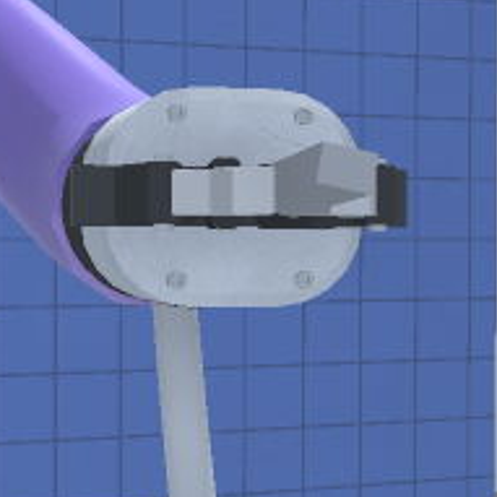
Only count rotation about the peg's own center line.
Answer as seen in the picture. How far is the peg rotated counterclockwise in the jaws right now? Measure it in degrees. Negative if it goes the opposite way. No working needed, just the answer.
-11.6
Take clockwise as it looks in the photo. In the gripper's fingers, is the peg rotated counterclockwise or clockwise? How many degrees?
Clockwise, 11.6 degrees
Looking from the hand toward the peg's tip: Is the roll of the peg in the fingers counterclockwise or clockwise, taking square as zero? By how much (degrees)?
Counterclockwise, 11.6 degrees
